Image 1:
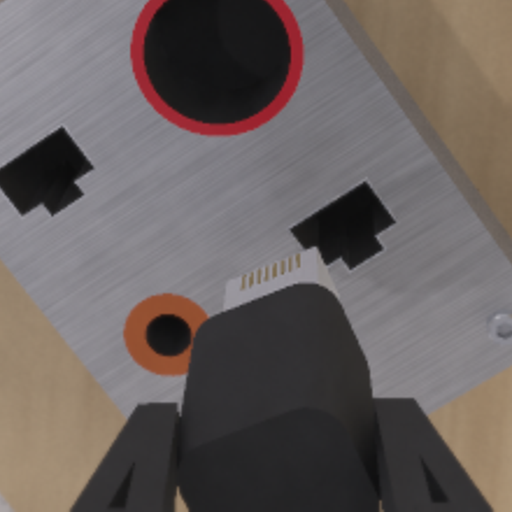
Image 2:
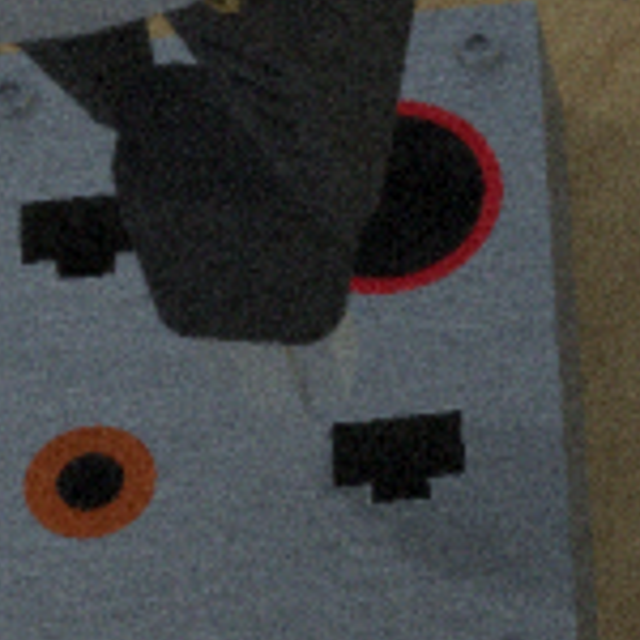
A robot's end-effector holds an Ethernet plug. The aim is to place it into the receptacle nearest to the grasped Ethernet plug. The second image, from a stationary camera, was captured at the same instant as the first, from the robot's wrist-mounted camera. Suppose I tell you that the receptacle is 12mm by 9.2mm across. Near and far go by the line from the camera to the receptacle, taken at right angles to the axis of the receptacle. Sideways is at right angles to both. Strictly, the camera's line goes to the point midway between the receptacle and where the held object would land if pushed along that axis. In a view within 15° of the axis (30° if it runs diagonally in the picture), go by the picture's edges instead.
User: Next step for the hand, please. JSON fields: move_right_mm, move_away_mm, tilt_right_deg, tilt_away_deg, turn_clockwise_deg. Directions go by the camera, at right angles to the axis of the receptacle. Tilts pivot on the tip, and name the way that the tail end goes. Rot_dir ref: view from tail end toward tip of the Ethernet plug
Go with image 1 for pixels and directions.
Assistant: {"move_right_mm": 7.6, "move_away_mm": -2.2, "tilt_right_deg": -1, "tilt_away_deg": 0, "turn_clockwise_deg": -11}
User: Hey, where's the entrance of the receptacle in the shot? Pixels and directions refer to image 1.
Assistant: [342, 225]
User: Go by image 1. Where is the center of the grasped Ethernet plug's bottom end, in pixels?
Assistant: [282, 286]
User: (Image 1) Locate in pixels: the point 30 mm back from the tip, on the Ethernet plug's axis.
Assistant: [279, 447]
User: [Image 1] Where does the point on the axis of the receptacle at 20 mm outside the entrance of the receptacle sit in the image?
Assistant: [348, 305]
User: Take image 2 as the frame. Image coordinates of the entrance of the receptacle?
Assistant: [398, 449]
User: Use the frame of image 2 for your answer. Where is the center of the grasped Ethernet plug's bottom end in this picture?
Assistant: [290, 367]
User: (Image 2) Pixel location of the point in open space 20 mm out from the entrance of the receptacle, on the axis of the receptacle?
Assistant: [358, 330]
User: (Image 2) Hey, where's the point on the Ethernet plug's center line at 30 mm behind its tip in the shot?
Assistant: [226, 176]
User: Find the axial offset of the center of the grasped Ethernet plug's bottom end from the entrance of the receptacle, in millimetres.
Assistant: 11.6 mm
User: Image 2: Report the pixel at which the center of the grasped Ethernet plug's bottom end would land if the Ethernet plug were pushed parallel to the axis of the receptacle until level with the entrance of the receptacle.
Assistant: [314, 436]
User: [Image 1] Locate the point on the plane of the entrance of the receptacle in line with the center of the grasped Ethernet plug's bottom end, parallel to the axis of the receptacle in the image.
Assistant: [284, 241]
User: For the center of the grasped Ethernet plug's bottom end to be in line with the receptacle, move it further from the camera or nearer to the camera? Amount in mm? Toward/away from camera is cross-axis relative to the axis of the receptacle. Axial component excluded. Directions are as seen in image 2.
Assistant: Nearer, 4.1 mm
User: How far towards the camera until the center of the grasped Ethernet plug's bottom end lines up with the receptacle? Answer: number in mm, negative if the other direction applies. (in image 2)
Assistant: 4.1
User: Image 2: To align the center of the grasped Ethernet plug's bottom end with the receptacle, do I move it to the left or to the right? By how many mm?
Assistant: Right, 6.7 mm
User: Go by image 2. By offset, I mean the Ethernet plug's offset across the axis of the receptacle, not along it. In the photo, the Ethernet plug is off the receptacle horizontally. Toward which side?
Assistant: The left side
